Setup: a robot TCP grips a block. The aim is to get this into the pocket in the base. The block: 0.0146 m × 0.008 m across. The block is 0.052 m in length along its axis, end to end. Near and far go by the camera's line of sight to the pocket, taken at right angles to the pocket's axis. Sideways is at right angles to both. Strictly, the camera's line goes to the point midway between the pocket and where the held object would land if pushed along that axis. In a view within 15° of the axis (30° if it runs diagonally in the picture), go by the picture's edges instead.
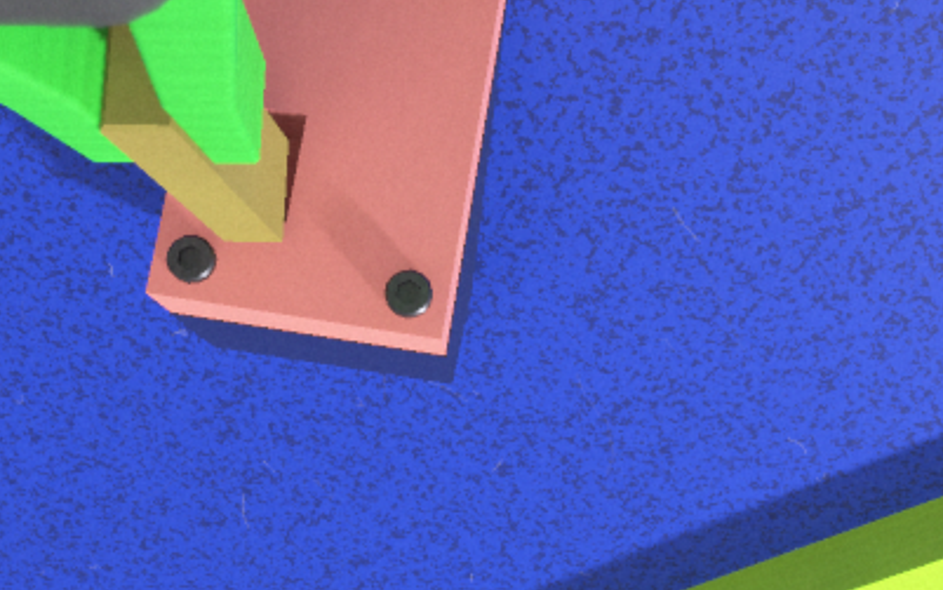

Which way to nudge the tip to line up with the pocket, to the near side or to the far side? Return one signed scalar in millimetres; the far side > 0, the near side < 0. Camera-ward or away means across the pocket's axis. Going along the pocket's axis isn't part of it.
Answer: +3.7
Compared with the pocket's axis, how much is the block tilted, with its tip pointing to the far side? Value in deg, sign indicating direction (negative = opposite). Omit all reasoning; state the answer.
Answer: -3
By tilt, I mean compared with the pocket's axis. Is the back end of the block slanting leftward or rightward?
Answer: It slants leftward.
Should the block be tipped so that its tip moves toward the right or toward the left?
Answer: Its tip should move toward the left.
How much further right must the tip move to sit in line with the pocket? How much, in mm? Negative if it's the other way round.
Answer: +2.8
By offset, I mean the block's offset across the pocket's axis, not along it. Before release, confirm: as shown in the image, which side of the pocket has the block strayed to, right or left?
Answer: Left
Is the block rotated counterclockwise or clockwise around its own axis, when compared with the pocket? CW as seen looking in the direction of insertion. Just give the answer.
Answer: Counterclockwise
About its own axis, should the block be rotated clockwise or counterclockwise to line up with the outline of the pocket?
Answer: Clockwise
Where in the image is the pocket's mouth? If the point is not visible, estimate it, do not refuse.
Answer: (263, 163)
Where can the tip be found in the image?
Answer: (257, 191)
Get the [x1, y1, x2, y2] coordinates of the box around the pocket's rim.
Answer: [220, 104, 307, 222]
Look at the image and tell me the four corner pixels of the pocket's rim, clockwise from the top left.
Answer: (241, 104), (307, 115), (286, 222), (220, 211)
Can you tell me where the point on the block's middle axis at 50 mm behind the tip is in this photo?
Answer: (147, 69)
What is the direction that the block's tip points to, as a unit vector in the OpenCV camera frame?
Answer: [0.02, 0.19, 0.98]
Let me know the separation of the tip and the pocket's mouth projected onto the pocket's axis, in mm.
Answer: 1.7 mm
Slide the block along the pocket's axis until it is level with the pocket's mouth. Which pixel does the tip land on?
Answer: (259, 194)
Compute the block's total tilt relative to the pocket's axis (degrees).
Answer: 4°
